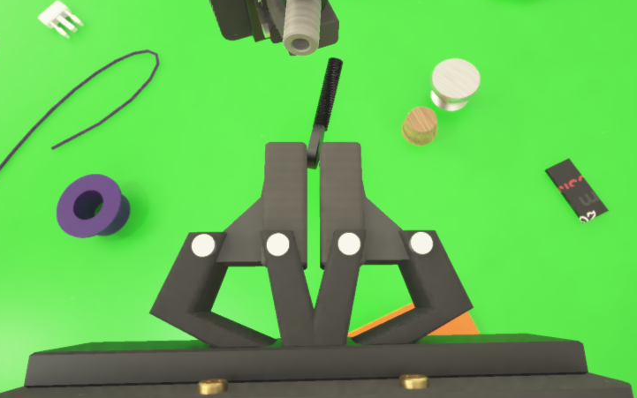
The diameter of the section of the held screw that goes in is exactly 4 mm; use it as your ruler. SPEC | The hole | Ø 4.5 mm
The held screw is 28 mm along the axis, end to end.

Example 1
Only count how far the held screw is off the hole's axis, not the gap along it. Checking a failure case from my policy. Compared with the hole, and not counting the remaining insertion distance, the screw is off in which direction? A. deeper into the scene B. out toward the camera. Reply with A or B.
A
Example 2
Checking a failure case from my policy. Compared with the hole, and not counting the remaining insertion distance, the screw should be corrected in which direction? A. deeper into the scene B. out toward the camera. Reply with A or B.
B
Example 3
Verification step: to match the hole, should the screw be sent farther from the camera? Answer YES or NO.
NO
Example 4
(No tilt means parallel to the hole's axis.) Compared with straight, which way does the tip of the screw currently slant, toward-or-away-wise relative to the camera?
Toward the camera
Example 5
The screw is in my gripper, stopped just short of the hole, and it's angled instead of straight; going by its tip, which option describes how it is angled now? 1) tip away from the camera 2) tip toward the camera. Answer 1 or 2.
2
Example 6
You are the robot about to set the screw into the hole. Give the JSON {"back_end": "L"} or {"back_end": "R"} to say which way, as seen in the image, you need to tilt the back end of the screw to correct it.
{"back_end": "R"}
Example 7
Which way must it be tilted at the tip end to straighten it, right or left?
left
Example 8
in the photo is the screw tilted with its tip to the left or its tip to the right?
right
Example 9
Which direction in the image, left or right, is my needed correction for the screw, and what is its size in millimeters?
Left, 9.0 mm
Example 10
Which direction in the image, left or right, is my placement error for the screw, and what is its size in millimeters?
Right, 9.0 mm
